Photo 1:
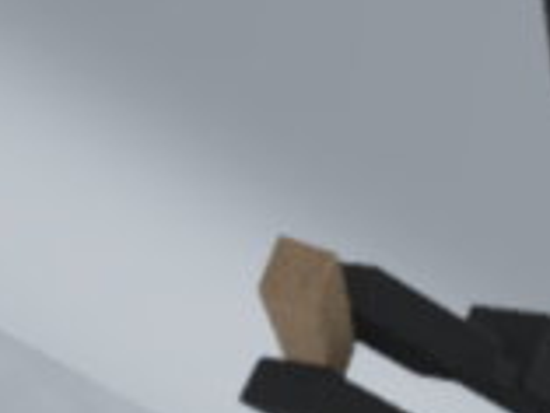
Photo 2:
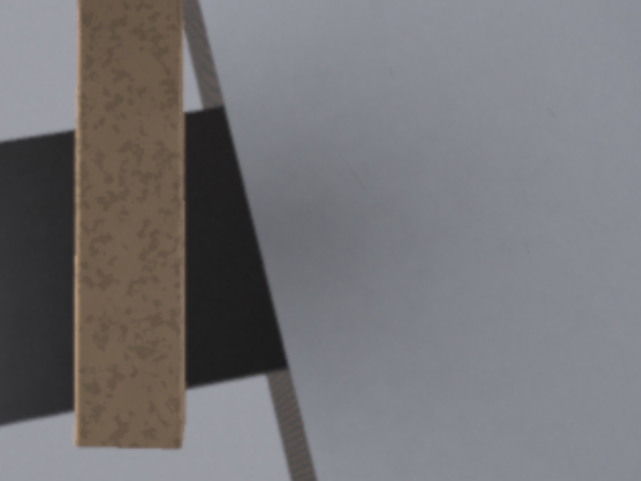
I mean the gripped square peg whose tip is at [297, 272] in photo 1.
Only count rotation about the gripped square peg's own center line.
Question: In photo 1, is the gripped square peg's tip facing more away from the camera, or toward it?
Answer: Toward
